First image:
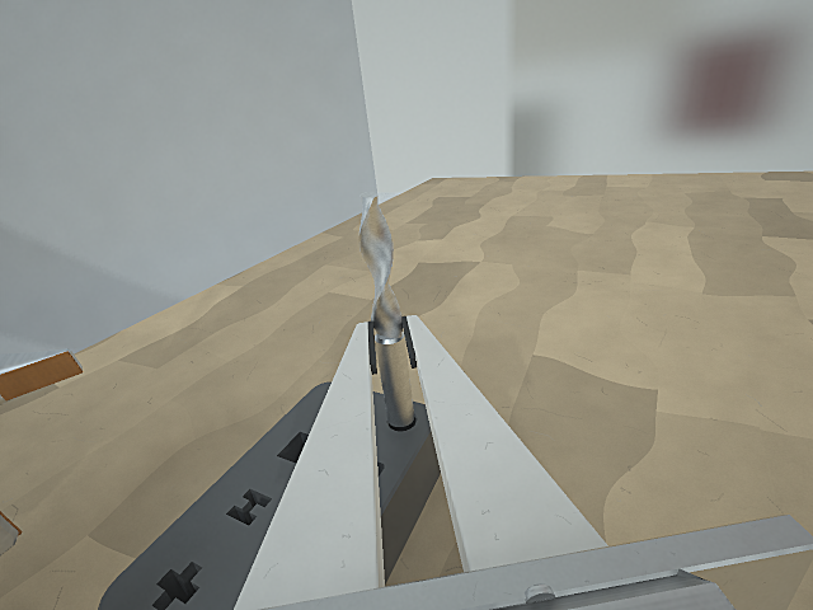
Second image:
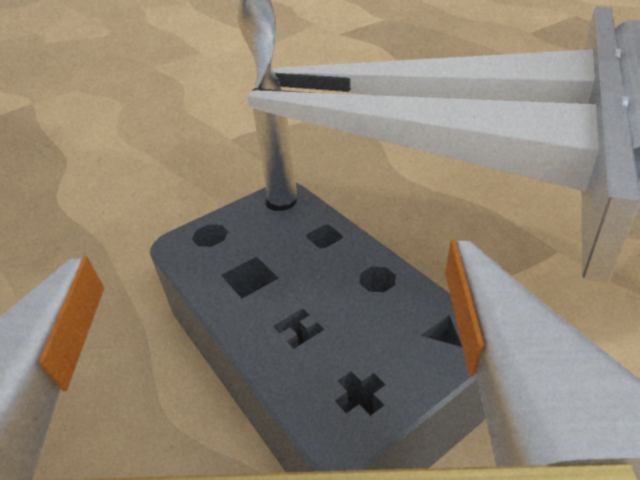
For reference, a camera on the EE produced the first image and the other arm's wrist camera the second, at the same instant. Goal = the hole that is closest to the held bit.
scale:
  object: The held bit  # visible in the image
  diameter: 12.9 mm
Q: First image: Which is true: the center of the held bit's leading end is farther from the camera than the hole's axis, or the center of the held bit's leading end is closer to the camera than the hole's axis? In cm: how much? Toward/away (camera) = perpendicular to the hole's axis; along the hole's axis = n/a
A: Closer, 0.1 cm

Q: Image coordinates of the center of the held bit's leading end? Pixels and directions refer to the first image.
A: [401, 419]

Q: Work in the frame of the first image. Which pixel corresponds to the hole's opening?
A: [402, 420]

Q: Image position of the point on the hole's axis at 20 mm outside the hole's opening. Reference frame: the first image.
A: [397, 386]

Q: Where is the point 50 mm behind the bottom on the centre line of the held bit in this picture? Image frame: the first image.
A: [388, 328]

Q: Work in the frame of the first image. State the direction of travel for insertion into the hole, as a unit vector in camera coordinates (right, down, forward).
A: [0.10, 0.89, 0.45]

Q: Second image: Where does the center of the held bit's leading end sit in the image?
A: [282, 198]

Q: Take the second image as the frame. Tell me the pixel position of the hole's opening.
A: [280, 201]

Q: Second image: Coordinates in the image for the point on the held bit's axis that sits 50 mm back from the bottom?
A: [267, 91]

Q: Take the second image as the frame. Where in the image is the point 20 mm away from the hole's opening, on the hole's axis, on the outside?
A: [275, 162]

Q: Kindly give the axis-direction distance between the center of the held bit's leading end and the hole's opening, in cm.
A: 0.2 cm

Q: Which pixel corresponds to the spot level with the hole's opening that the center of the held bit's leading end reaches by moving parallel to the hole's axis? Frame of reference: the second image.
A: [283, 202]

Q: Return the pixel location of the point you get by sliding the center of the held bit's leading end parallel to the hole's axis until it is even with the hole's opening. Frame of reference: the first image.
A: [401, 422]
